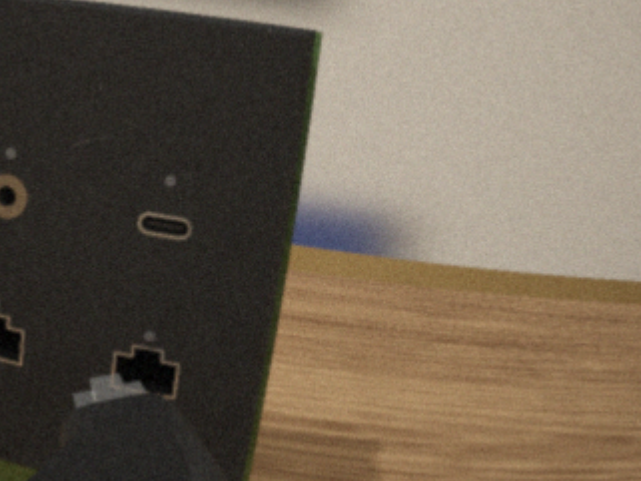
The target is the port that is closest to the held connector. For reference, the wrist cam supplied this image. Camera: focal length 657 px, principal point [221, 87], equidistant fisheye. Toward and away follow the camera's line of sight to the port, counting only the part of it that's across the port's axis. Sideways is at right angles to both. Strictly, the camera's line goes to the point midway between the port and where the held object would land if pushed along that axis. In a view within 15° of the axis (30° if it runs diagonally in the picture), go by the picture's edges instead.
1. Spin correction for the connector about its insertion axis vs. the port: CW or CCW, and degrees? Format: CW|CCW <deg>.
CW 17

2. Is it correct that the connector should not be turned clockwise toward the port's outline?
No

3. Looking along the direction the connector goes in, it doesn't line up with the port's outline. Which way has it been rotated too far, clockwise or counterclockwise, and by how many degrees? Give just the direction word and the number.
counterclockwise 17

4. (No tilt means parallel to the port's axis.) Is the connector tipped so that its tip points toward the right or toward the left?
Its tip points toward the left.

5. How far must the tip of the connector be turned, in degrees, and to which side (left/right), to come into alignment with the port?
16 degrees, right

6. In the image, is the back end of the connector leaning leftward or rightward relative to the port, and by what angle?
Rightward, 16°

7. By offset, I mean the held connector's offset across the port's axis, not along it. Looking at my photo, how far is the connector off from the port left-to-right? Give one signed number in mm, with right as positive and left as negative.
-3.0 mm

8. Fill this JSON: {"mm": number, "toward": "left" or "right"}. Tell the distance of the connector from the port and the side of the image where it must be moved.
{"mm": 3.0, "toward": "right"}

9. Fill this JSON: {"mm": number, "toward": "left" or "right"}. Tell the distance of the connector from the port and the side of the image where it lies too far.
{"mm": 3.0, "toward": "left"}

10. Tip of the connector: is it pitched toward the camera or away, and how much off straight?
Away, 15°

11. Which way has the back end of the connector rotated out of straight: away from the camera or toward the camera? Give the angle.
Toward the camera, 15°
